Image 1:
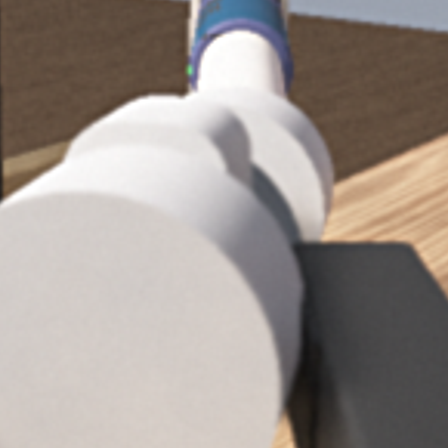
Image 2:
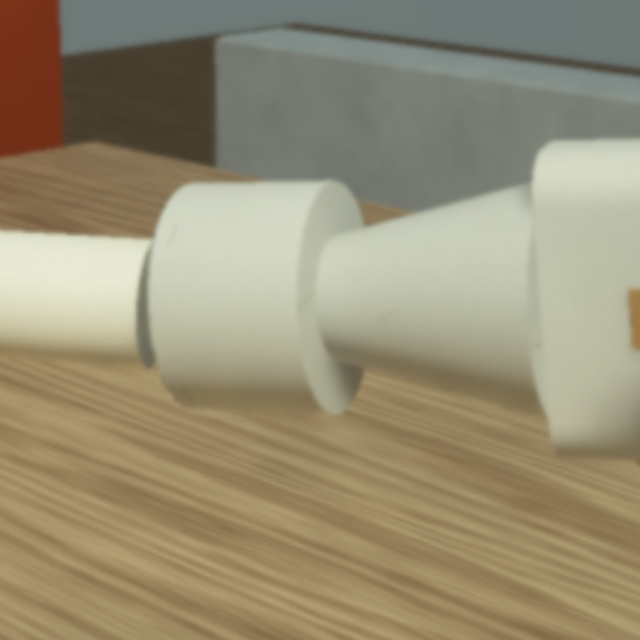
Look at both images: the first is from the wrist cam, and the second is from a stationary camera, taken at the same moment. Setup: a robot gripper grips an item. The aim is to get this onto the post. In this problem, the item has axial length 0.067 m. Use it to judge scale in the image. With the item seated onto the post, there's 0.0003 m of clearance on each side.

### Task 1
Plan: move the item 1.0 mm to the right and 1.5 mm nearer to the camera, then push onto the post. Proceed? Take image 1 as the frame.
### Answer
Not yet. That move goes the wrong way. Swing the item's tail end 8 deg to the right and 6 deg further from the camera, pivoting on its leading end. Shift the item 1.0 mm to the right and 1.5 mm further from the camera. Then guide it straight on.
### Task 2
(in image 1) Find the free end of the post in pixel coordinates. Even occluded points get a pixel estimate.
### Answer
(243, 184)
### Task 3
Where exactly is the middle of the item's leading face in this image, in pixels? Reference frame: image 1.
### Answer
(234, 183)
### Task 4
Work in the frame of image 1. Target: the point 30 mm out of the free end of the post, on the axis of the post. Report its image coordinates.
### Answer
(244, 276)
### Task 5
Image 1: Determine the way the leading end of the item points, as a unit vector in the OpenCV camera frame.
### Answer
[0.22, -0.14, 0.96]
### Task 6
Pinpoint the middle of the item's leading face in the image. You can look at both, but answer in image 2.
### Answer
(191, 296)
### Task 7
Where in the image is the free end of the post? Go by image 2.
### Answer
(152, 304)
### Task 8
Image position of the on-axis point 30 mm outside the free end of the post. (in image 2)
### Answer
(456, 325)
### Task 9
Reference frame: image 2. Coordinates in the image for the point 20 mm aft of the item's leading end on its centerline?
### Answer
(387, 297)
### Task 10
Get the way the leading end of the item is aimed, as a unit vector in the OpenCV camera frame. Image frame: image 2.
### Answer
[-0.89, 0.03, 0.46]
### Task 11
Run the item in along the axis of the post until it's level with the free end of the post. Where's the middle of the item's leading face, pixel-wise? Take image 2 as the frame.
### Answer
(149, 293)
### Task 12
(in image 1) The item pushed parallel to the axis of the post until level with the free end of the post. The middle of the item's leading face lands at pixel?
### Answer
(234, 172)
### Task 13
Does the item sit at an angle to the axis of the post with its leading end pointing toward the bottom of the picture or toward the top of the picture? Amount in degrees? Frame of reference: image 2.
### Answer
3 deg down
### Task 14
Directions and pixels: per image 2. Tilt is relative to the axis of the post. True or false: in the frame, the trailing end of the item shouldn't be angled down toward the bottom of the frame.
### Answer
False
